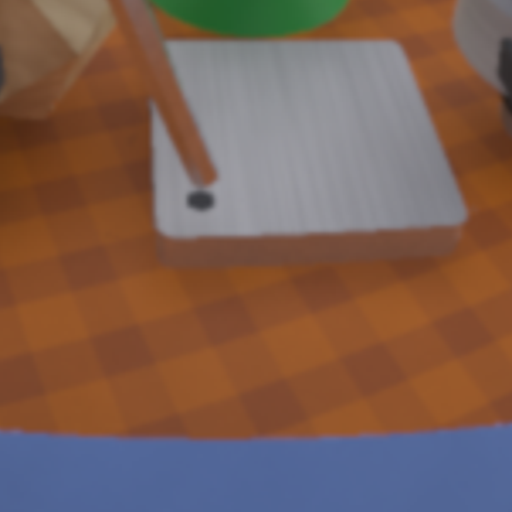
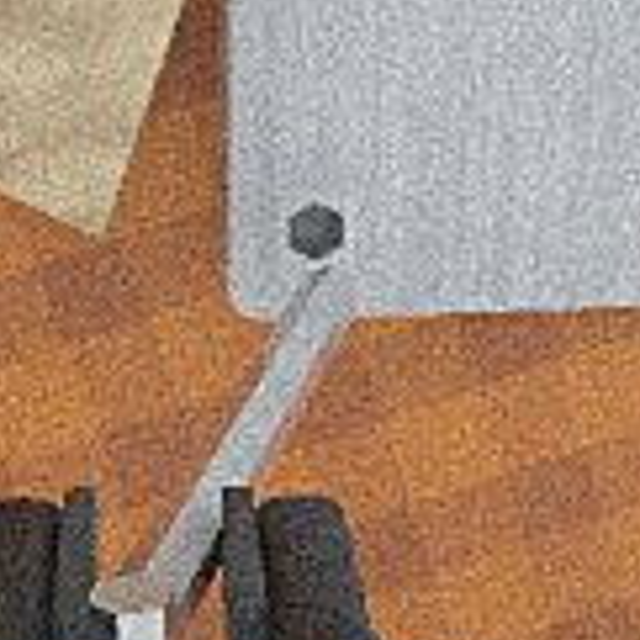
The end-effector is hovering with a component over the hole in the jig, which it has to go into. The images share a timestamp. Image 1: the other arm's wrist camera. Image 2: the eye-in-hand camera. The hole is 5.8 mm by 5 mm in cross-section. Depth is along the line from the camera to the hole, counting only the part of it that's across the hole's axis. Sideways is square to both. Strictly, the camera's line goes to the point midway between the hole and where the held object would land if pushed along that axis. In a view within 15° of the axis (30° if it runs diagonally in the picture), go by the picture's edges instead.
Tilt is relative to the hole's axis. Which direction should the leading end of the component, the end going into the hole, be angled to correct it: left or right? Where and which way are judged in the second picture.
left

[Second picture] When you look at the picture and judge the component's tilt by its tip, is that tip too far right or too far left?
The tip is too far right.

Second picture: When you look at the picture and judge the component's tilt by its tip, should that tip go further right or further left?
The tip should go further left.

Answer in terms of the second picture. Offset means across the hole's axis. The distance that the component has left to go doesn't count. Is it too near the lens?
No

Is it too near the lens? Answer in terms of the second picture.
No
